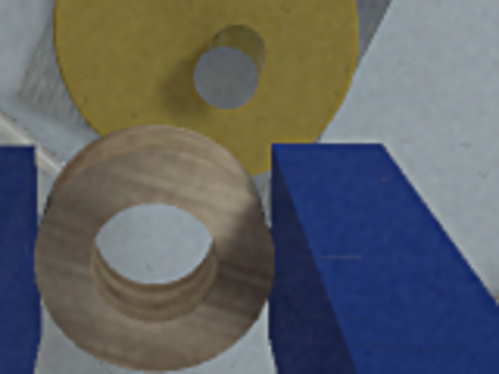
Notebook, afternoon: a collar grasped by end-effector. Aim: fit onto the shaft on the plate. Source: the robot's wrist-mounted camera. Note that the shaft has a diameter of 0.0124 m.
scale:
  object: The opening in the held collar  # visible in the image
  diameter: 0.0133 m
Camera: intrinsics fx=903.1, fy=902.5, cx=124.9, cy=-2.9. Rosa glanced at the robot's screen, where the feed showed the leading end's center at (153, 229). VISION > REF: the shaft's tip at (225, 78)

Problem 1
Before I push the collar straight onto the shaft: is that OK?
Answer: No. Tilt the collar's rear end 11° to the left and 3° toward the top of the picture, pivoting on its leading end. Then slide it straight on.
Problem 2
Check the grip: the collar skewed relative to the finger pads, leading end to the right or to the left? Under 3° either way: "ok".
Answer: ok
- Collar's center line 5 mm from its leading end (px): (153, 250)
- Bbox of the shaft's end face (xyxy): [194, 46, 257, 109]
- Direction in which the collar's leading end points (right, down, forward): [0.03, -0.19, 0.98]
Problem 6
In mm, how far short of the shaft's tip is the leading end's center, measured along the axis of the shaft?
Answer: Can't tell exactly when looking along the axis: probably 62 to 81 mm. A look from the side would help.
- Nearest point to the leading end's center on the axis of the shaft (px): (155, 229)
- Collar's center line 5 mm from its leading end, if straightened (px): (145, 247)
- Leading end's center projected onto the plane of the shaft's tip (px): (224, 78)
